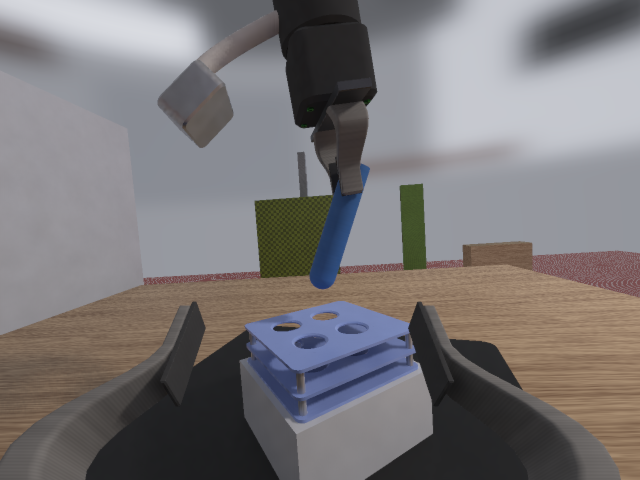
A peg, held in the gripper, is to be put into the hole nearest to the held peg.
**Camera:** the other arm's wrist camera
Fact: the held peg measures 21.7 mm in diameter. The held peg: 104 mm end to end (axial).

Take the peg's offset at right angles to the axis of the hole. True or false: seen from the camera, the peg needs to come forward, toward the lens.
False
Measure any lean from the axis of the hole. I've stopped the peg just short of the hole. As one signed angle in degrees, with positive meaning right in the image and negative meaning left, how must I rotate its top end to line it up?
-20.9°
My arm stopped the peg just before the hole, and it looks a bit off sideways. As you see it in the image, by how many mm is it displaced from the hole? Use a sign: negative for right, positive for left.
+3 mm
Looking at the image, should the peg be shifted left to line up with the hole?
No
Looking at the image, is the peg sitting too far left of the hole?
Yes
